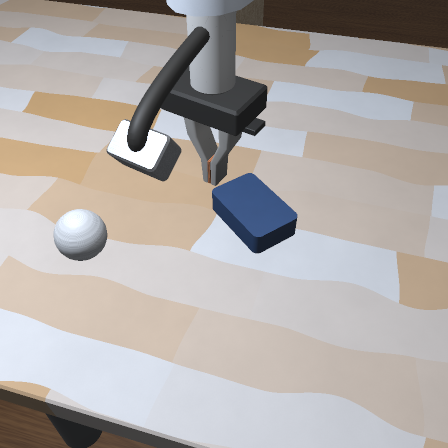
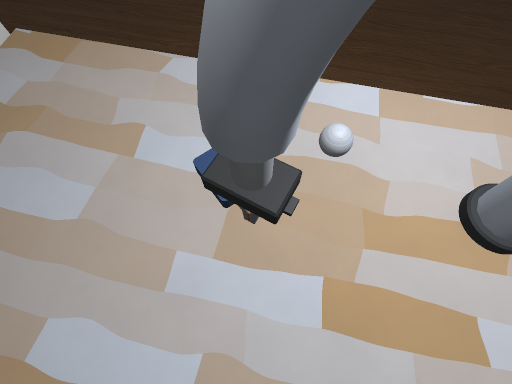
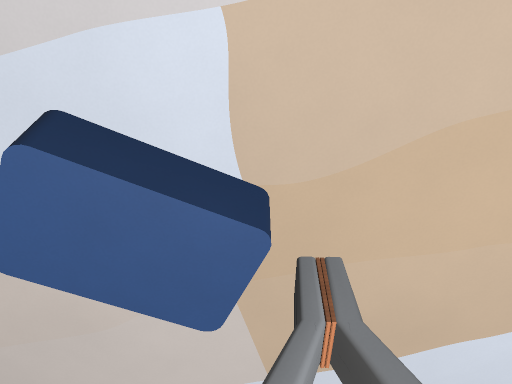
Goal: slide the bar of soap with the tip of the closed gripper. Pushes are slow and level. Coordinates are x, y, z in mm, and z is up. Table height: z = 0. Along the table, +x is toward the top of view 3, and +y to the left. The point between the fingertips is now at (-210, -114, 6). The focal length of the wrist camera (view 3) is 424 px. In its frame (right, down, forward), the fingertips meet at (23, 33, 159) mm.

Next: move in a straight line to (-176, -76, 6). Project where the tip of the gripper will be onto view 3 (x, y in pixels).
(210, 207)

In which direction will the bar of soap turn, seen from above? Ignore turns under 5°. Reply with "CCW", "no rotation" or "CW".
CCW

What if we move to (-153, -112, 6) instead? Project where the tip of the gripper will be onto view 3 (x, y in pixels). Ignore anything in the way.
(324, 144)
